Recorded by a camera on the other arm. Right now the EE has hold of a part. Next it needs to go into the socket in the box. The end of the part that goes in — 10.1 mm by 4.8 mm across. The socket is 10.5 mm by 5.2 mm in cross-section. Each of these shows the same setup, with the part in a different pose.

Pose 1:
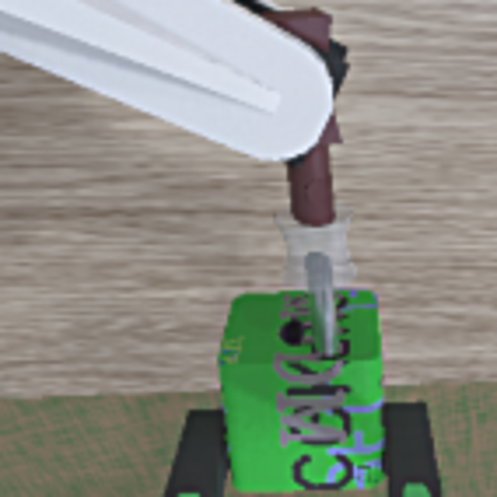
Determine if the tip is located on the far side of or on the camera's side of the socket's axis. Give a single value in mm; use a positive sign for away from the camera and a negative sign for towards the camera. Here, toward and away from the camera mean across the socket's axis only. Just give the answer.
-8.7
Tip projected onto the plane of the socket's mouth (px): [326, 349]
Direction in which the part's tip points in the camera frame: [0.08, 0.89, 0.44]

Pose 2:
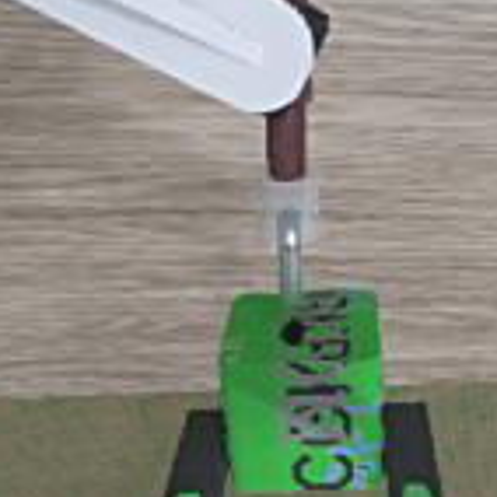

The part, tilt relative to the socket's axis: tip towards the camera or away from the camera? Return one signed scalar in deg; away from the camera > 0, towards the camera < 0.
-1

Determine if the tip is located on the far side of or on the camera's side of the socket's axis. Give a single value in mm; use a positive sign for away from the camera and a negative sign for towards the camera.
3.3
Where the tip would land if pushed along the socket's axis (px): [293, 324]
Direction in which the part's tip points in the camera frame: [0.00, 0.90, 0.43]

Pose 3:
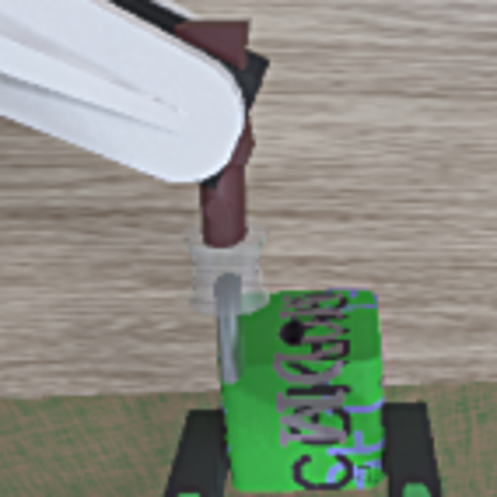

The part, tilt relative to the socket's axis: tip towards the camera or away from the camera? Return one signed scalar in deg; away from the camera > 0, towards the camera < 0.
-1

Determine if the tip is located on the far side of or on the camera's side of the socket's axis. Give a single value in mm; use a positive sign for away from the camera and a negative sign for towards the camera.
-16.7
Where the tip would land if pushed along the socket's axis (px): [233, 377]
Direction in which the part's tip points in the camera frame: [-0.01, 0.91, 0.42]

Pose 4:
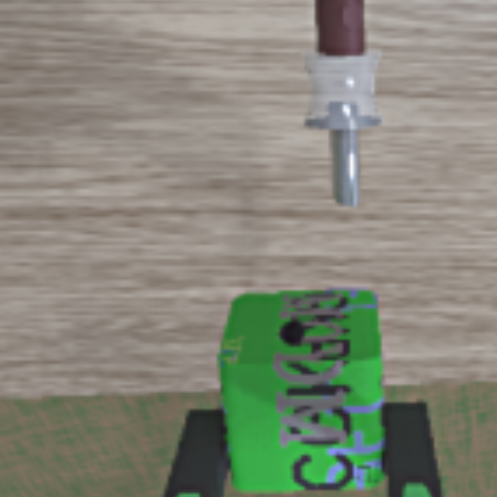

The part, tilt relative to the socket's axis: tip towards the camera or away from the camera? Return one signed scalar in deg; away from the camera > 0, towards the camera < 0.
-3

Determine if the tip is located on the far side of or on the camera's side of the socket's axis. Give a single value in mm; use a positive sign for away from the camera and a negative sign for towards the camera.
-1.7
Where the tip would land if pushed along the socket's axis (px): [351, 332]
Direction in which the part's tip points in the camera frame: [0.03, 0.92, 0.39]

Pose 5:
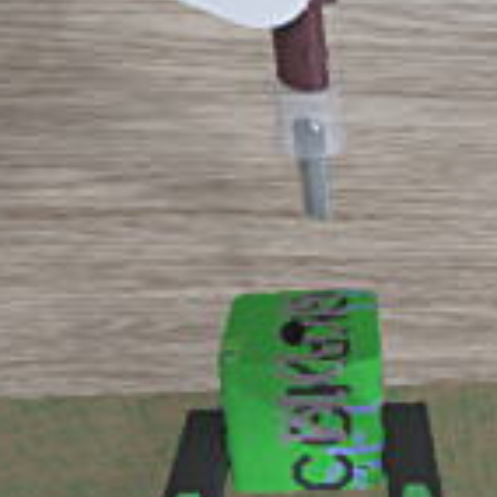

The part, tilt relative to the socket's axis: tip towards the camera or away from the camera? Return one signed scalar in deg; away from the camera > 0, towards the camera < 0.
10

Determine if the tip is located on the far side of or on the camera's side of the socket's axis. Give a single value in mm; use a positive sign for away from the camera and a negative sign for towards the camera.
5.1
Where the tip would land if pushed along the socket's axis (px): [323, 319]
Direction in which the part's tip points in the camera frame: [0.08, 0.80, 0.60]

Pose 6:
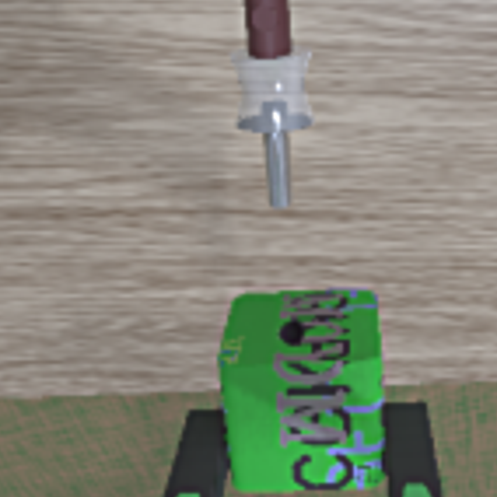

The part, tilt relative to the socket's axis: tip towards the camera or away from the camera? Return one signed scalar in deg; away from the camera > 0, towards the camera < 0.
0

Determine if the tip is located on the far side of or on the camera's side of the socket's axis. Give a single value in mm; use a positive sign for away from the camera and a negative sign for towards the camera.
-2.9
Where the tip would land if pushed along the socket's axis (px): [290, 338]
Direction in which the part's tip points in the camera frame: [0.03, 0.90, 0.44]
